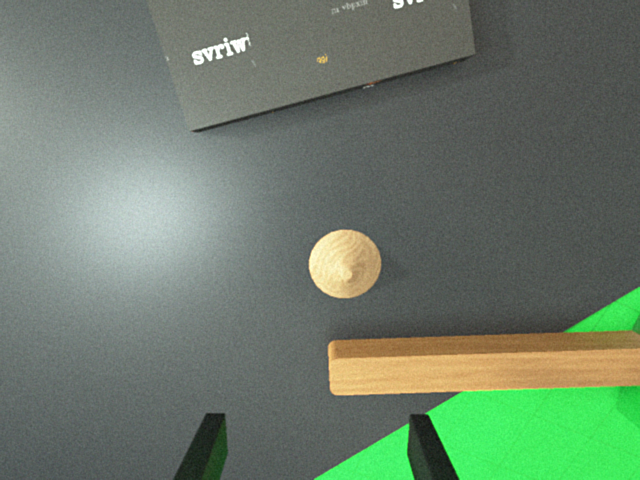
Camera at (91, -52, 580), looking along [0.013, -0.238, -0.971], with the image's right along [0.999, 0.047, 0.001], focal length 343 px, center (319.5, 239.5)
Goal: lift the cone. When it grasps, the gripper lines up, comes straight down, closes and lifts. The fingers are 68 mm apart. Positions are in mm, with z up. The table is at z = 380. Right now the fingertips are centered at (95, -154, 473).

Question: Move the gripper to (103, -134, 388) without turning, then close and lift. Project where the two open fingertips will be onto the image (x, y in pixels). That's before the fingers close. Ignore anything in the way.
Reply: (276, 295) and (389, 296)

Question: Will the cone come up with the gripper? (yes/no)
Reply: no
